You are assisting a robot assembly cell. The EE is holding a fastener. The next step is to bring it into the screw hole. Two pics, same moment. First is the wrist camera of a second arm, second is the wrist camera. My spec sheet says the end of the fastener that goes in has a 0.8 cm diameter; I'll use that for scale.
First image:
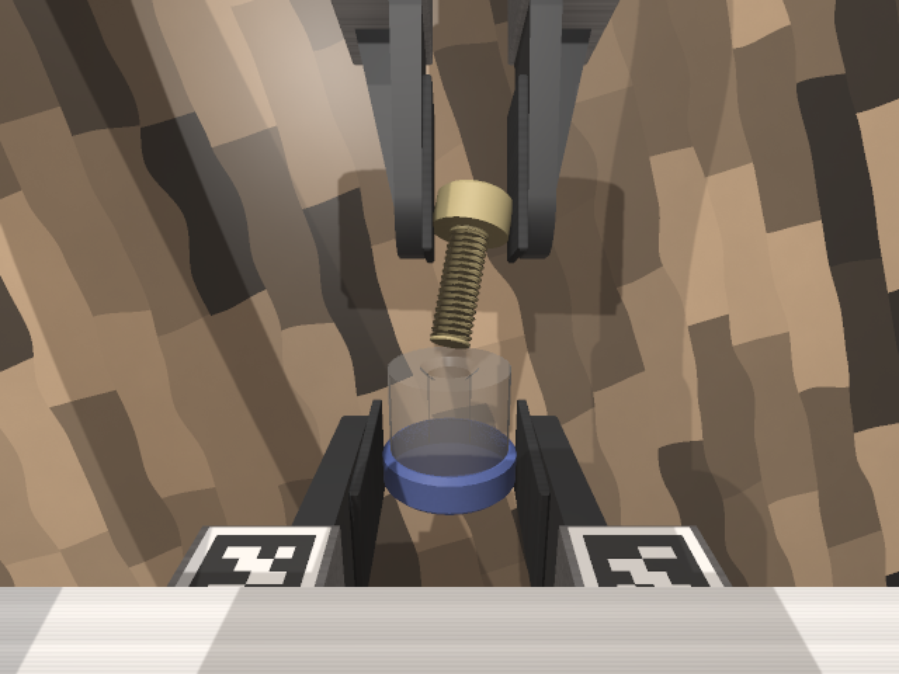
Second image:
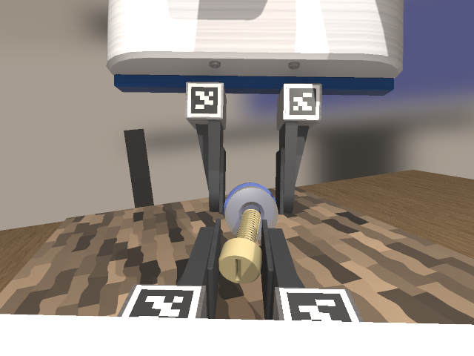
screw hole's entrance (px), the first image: [449, 366]
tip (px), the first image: [449, 344]
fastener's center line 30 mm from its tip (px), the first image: [476, 197]
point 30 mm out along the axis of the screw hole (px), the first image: [449, 205]
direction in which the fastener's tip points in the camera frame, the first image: [-0.17, 0.96, -0.21]
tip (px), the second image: [251, 215]
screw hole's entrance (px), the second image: [251, 214]
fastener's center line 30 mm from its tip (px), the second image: [238, 269]
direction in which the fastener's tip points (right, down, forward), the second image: [0.19, -0.52, 0.83]
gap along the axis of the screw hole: 5 mm
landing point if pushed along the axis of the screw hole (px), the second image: [251, 214]
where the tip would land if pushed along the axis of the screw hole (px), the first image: [449, 366]
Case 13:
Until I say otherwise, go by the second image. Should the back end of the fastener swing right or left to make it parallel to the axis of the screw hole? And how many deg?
right, 10 degrees
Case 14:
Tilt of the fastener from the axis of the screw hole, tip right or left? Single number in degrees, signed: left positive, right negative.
-10
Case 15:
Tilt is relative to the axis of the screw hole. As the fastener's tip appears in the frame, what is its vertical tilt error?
Tip tilted up
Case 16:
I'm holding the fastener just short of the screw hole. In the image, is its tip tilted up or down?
Up
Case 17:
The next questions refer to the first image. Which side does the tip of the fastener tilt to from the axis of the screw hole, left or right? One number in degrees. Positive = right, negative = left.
-10
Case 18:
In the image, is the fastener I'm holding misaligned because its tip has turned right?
No
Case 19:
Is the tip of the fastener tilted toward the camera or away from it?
toward
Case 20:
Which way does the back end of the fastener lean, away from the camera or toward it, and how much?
Away from the camera, 31 degrees.
